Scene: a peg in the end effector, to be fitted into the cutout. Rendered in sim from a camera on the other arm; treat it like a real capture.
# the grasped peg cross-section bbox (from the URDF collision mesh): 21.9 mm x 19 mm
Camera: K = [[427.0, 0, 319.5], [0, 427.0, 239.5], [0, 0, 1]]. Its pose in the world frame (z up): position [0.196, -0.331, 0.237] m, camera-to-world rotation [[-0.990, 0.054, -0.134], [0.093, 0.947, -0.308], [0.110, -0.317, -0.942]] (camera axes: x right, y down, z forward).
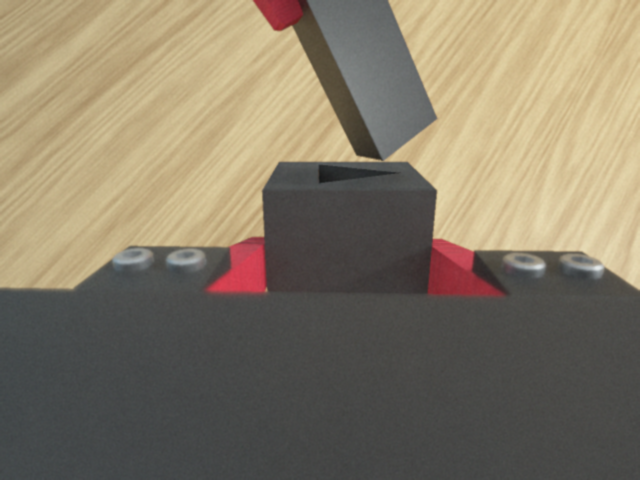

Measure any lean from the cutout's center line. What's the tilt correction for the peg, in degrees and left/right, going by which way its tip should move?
27° left
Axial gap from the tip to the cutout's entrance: 8 mm
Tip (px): (391, 145)
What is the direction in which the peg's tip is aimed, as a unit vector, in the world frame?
[-0.46, 0.74, -0.49]
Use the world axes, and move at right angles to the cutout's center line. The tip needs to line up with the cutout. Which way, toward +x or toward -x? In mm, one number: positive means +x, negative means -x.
9
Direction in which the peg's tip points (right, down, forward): [0.47, 0.83, 0.30]
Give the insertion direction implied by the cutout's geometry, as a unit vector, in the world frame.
[0.00, 0.78, -0.62]
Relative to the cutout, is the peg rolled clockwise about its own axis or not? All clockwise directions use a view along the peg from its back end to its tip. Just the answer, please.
No
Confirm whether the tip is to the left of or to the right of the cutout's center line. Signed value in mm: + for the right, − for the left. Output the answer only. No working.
11
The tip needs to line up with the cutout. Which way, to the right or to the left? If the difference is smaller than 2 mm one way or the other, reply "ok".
Left
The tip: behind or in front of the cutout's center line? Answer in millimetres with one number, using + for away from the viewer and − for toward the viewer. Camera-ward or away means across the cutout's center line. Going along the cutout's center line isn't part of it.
-6
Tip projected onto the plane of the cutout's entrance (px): (389, 178)
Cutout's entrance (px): (345, 172)
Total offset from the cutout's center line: 12 mm
